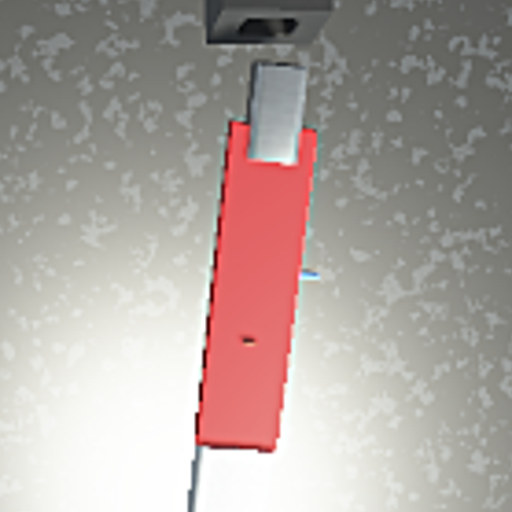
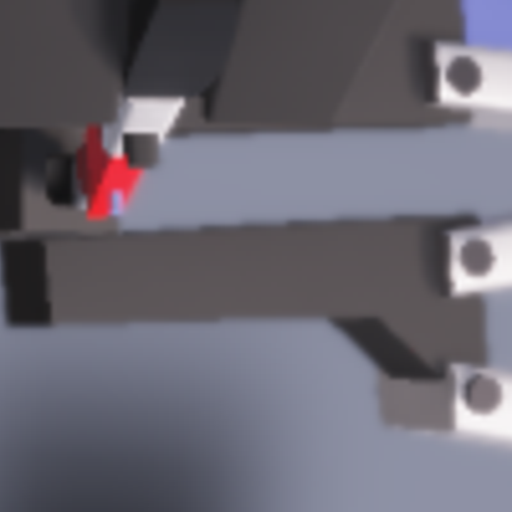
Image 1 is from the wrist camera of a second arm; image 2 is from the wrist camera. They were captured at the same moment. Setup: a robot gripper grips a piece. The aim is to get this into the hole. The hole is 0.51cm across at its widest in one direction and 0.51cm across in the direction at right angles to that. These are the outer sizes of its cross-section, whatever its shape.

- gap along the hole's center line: 3.7 mm
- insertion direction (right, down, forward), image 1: [-0.04, -1.00, 0.01]
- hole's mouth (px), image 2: (72, 179)
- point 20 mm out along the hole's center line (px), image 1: (280, 243)
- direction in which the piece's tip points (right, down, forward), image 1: [0.10, -0.93, -0.36]
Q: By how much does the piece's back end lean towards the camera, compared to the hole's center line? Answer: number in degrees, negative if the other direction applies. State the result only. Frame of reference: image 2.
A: +21
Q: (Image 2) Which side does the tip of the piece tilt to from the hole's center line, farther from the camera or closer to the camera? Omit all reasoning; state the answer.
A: farther
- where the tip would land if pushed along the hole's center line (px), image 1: (277, 25)
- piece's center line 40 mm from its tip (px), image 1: (230, 484)
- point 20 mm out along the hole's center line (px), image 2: (173, 164)
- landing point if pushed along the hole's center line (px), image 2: (80, 187)
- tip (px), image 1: (280, 64)
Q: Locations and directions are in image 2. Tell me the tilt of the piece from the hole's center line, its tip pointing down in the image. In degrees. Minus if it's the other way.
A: +9
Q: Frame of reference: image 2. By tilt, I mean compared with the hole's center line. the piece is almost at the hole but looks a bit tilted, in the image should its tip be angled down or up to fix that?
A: its tip should be angled up.
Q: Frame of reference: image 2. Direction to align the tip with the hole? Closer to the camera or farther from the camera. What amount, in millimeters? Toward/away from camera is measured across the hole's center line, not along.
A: closer, 0.7 mm
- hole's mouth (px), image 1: (268, 27)
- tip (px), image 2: (97, 184)
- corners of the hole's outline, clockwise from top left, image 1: (245, 18), (301, 19), (290, 37), (235, 36)
